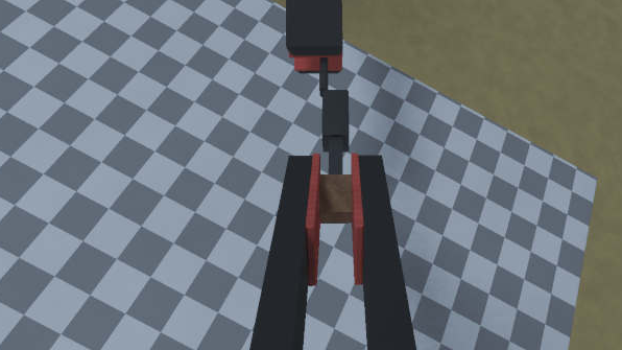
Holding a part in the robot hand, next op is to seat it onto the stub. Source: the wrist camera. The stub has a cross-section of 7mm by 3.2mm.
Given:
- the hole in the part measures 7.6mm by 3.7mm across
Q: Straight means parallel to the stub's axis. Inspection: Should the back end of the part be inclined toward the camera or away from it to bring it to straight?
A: The back end should be inclined 4.1° away from the camera.
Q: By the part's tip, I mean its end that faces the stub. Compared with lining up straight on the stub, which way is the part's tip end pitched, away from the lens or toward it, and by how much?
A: Away from the lens, 4.1°
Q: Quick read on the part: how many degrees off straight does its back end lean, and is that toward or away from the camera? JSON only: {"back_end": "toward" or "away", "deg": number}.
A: {"back_end": "toward", "deg": 4.1}
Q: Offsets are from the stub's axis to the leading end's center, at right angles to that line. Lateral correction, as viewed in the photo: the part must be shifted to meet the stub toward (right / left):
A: Left
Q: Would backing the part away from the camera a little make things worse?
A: No
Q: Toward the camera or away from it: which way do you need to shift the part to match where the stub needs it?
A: Away
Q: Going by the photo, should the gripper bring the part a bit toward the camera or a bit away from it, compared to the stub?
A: A bit away from the camera, 2 mm.
